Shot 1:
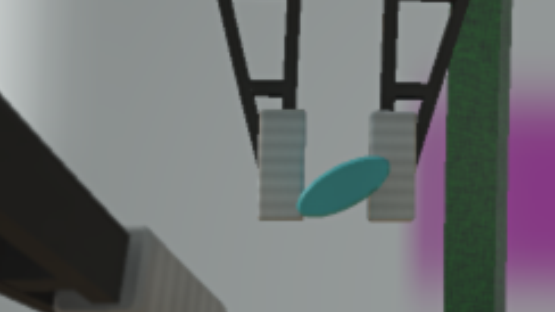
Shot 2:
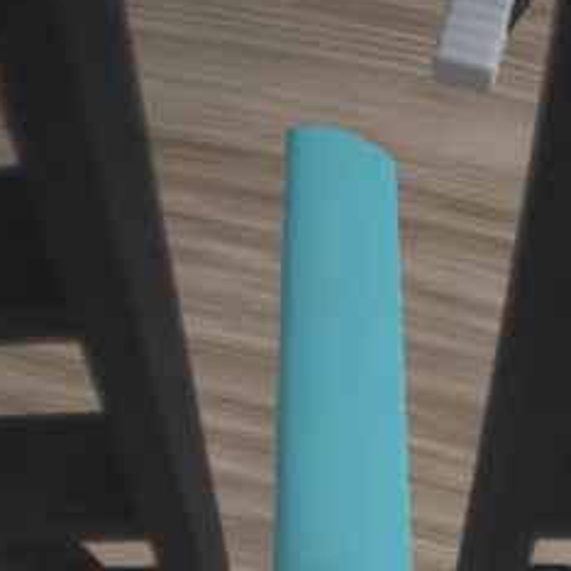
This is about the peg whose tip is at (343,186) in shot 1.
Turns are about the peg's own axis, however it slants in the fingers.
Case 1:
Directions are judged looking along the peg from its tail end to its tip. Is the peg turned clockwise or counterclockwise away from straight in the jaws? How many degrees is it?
Clockwise, 28 deg
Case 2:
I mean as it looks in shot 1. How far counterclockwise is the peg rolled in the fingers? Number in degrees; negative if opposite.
28
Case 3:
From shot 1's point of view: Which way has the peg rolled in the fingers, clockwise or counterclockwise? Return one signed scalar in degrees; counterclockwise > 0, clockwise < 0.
28
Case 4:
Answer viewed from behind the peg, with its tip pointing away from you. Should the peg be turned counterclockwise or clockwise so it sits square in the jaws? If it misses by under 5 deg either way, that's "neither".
Counterclockwise
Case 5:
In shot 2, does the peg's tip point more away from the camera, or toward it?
Away
